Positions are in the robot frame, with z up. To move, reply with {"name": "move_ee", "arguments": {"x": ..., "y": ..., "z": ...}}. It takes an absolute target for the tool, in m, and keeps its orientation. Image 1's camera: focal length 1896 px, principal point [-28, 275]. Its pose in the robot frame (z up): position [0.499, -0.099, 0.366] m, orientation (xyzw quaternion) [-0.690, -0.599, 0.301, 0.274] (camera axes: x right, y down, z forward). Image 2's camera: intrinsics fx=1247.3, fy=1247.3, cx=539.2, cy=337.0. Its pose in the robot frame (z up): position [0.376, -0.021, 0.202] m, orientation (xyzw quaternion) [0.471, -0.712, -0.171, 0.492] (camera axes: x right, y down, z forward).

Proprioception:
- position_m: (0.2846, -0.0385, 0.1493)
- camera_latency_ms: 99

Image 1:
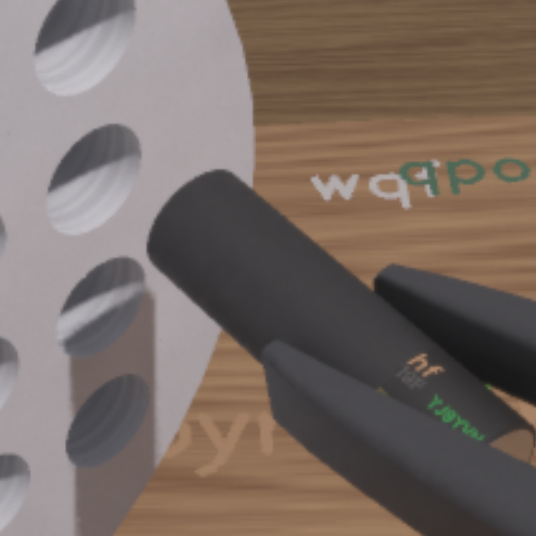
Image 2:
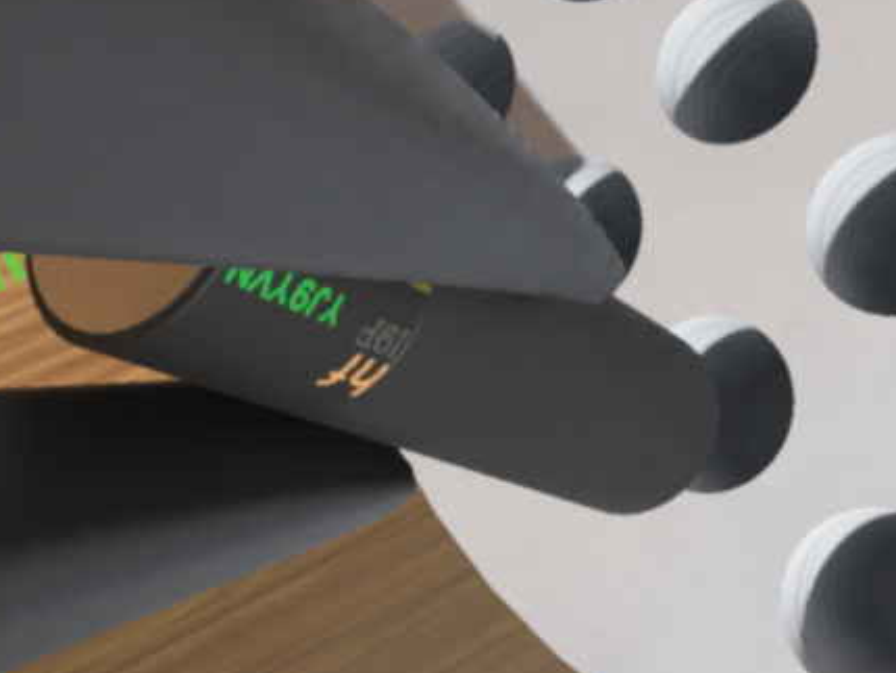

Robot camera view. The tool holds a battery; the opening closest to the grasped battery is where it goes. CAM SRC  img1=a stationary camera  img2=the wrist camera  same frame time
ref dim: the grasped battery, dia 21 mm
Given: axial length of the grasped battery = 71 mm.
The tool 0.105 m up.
{"name": "move_ee", "arguments": {"x": 0.2846, "y": -0.0385, "z": 0.2543}}
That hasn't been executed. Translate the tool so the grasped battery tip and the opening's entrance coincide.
{"name": "move_ee", "arguments": {"x": 0.2656, "y": -0.0530, "z": 0.1452}}
